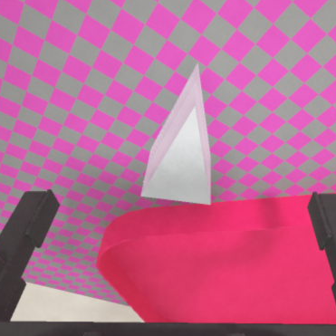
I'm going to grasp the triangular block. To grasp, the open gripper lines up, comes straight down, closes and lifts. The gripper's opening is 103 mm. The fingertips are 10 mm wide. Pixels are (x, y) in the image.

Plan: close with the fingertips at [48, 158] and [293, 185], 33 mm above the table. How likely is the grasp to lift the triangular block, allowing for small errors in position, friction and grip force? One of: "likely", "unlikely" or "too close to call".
too close to call
